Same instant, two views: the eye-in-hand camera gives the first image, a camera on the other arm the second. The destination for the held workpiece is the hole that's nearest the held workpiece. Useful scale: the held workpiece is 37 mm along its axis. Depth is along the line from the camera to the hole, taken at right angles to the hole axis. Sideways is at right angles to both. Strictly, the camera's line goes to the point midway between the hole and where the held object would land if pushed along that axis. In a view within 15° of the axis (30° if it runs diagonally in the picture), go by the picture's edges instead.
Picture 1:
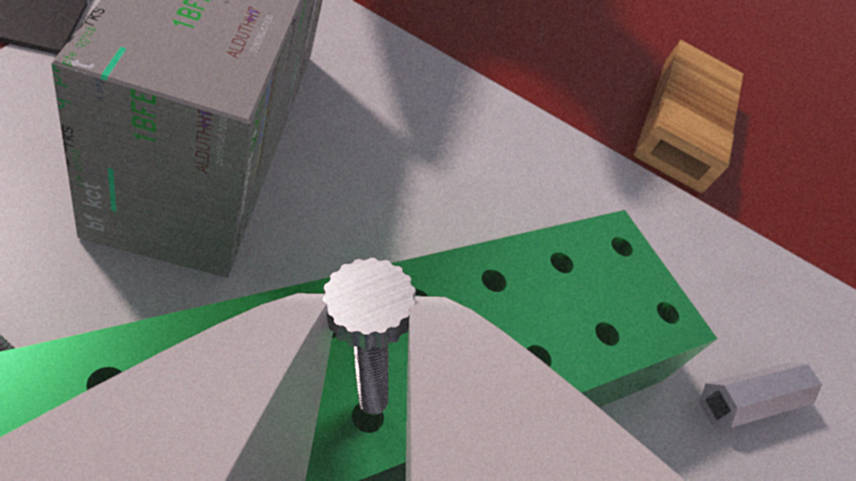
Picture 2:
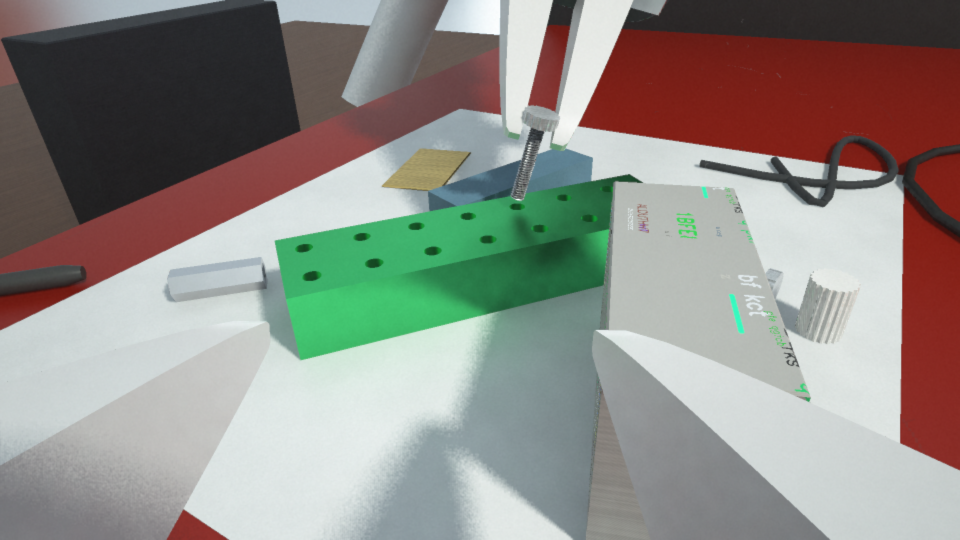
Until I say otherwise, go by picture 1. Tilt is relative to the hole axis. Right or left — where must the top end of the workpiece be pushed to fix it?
It must be pushed to the right.

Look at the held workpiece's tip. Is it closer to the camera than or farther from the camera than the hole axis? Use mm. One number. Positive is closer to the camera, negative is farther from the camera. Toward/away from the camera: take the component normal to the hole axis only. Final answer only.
-1
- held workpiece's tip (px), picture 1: (373, 401)
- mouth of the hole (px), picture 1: (368, 416)
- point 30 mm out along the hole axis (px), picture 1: (409, 348)
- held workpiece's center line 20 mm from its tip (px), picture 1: (371, 350)
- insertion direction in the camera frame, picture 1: [-0.30, 0.59, 0.75]
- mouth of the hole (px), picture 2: (517, 206)
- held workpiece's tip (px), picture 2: (517, 197)
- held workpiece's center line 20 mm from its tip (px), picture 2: (530, 154)
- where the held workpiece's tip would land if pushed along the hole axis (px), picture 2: (517, 208)
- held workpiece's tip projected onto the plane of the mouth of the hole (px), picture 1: (368, 411)

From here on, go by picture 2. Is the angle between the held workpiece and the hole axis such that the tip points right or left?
left

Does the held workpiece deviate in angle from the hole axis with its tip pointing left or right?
left
